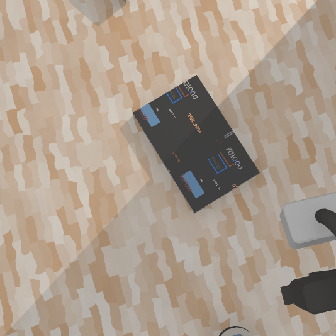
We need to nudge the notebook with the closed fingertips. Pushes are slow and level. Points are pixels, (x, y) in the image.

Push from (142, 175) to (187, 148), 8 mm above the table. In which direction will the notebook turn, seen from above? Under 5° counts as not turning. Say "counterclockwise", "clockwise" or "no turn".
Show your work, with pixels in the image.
In the image, it goes mostly right.
The center of mass is at (195, 143).
The push's line passes through the center of mass.
Pushing right, through the center of mass, slides it with almost no turn.
Answer: no turn
